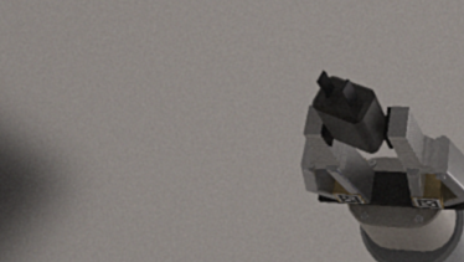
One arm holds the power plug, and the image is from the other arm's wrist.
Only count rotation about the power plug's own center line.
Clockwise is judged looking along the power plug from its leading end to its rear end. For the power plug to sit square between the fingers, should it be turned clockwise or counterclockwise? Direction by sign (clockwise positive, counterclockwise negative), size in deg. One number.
-20
